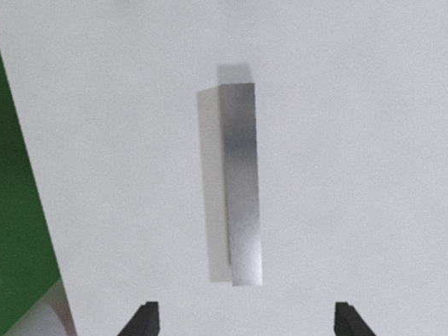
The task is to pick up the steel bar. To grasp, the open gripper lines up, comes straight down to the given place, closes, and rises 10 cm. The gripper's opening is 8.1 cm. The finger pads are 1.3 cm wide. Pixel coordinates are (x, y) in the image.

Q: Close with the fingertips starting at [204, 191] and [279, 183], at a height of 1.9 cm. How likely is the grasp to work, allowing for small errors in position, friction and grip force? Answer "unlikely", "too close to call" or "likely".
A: too close to call
